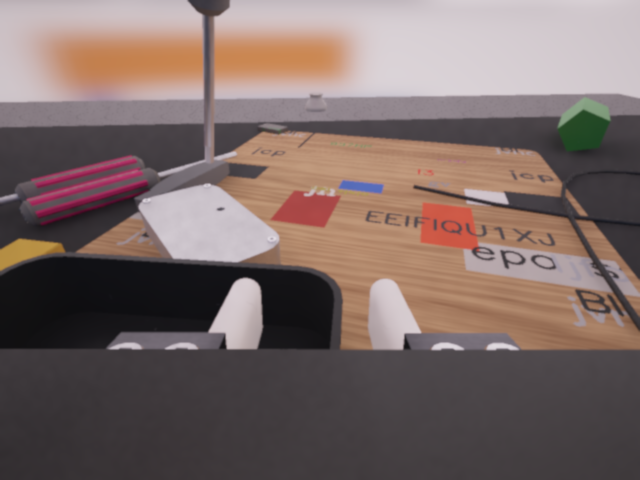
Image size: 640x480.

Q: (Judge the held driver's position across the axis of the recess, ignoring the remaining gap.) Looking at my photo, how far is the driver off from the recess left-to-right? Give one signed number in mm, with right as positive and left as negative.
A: -2 mm
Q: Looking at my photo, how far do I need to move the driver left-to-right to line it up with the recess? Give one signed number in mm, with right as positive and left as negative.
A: +2 mm
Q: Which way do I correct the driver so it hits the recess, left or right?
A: right
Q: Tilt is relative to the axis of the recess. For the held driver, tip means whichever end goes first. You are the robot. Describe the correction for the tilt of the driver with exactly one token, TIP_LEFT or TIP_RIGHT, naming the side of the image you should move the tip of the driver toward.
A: TIP_RIGHT
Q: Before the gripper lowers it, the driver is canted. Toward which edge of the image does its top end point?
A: Right
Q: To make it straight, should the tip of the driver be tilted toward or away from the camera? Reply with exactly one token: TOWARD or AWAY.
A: TOWARD
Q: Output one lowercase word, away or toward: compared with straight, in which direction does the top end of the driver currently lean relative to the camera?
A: toward
